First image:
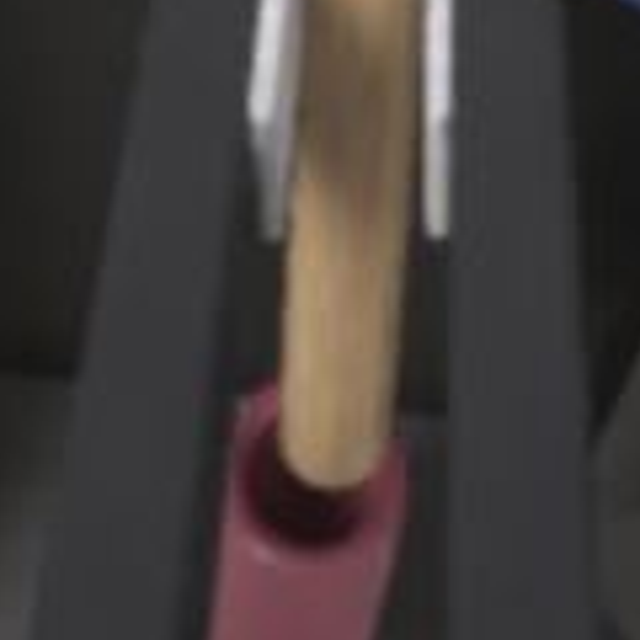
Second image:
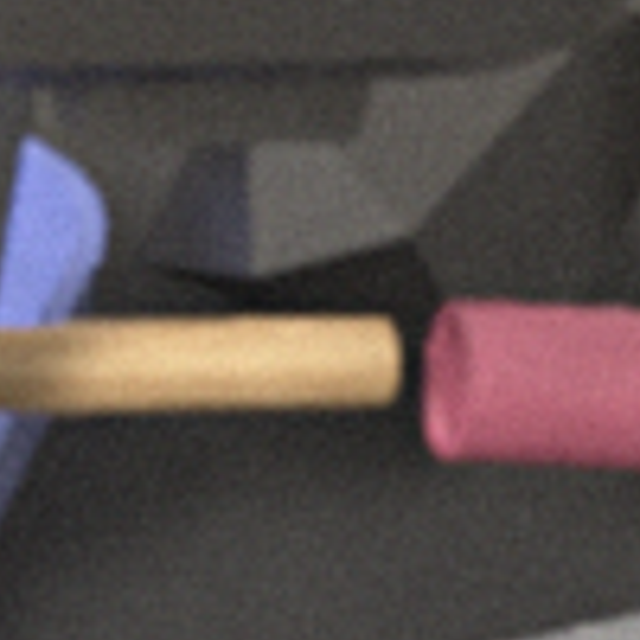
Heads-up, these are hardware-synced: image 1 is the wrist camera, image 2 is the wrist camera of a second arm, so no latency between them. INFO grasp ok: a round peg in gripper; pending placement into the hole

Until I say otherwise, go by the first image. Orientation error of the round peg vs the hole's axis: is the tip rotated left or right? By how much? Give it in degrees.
6° right
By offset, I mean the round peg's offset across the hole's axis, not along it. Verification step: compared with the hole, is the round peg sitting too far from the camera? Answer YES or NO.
NO
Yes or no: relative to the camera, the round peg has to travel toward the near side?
No
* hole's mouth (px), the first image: (315, 466)
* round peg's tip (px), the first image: (335, 430)
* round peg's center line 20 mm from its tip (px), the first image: (347, 244)
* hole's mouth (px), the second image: (446, 380)
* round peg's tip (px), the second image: (381, 361)
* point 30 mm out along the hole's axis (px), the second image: (131, 363)
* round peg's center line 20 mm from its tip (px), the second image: (174, 365)
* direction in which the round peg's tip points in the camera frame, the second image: [0.98, -0.02, 0.18]
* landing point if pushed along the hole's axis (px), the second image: (448, 365)
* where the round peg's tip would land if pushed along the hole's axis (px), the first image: (322, 484)
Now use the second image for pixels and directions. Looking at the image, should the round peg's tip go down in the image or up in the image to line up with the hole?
down
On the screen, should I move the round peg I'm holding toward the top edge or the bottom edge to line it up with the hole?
bottom
